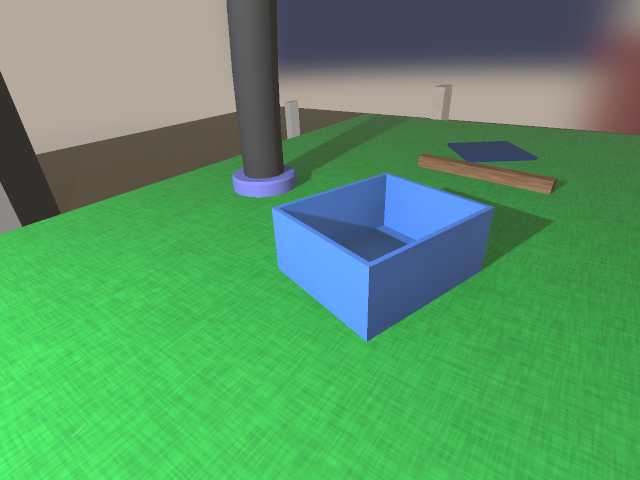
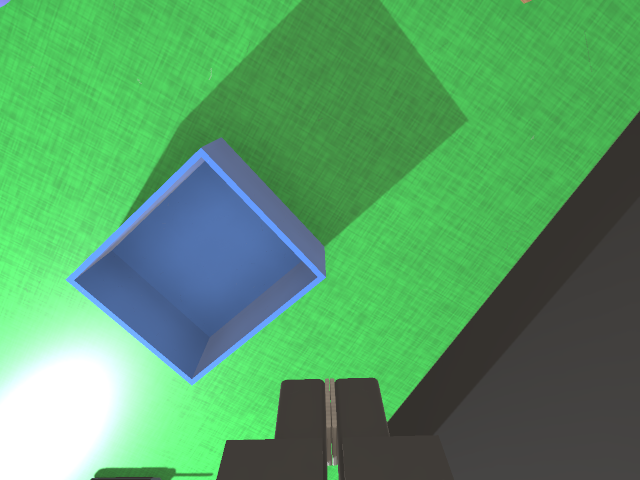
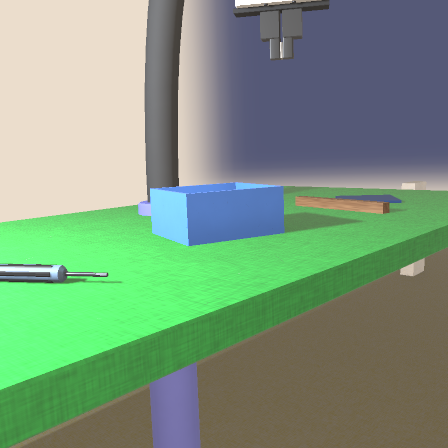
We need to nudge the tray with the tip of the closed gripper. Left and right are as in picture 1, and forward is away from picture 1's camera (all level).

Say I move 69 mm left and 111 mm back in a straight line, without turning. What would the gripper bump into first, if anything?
Nothing
